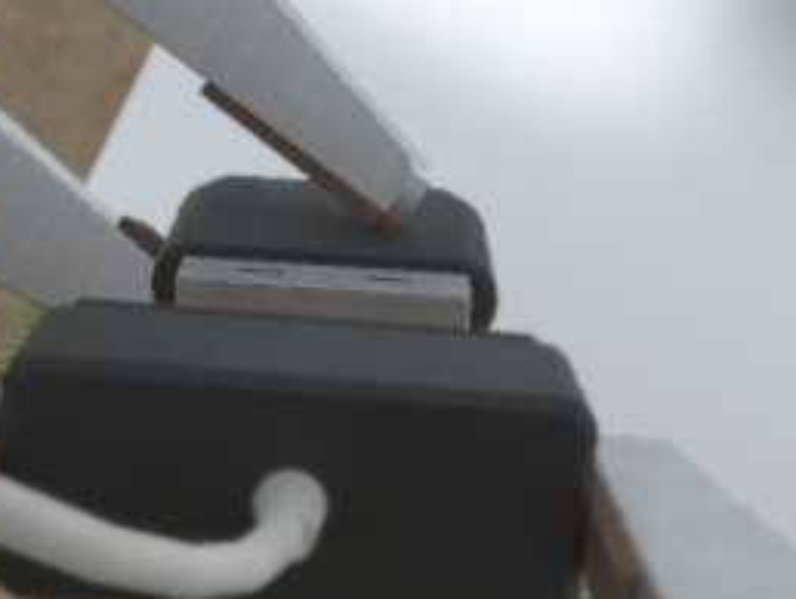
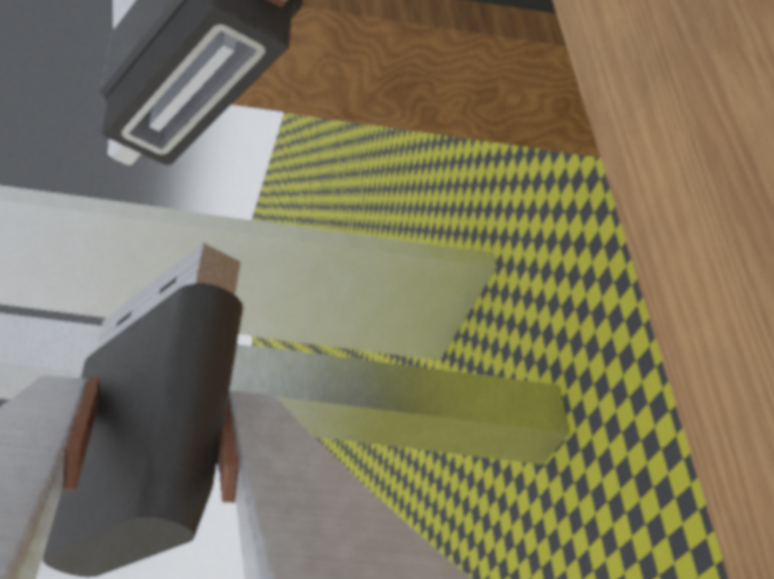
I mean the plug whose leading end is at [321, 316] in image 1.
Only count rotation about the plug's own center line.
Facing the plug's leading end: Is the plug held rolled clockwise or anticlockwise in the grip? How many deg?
Anticlockwise, 29°
